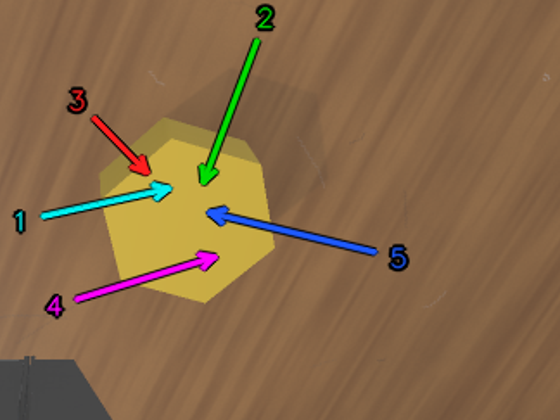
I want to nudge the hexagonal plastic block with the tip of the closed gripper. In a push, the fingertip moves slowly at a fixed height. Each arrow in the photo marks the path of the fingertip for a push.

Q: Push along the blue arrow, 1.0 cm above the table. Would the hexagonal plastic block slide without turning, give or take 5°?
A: Yes.
